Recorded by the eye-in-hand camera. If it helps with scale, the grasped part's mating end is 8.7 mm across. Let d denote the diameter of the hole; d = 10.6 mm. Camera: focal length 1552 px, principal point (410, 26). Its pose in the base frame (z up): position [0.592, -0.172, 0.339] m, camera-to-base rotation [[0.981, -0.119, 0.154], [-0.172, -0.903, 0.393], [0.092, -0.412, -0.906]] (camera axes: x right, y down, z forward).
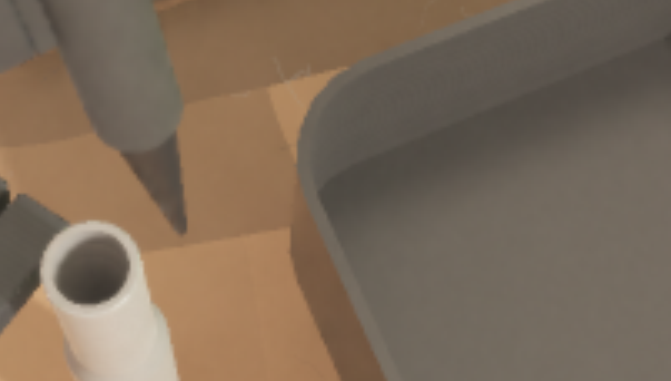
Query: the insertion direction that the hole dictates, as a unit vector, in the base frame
[0.00, 0.00, -1.00]
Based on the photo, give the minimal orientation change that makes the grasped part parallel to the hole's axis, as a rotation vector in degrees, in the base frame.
[5, 5, 0]
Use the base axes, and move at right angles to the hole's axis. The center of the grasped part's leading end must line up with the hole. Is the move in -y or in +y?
-y
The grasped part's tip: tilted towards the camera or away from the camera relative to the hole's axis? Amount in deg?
Towards, 6°
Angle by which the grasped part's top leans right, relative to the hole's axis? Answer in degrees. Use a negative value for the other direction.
-4
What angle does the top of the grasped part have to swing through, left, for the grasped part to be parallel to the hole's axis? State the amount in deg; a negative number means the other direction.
-4
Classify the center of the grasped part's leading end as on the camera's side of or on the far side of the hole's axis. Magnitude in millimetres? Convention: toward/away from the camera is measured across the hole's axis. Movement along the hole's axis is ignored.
Far side, 2 mm
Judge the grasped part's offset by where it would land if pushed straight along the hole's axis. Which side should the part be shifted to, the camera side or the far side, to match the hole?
The camera side, 2 mm.
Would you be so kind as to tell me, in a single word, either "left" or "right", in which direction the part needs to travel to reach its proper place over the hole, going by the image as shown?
left
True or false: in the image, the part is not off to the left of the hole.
True
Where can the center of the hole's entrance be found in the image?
(90, 267)
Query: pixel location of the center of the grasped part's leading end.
(181, 229)
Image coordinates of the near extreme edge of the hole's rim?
(98, 304)
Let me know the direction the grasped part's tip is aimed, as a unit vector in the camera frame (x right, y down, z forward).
[0.01, 0.48, 0.88]
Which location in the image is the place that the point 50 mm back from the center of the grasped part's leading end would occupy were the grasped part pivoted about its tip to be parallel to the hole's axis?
(162, 94)
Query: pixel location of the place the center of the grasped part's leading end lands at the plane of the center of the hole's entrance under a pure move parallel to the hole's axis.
(181, 230)
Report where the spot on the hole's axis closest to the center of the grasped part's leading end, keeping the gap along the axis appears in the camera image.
(90, 266)
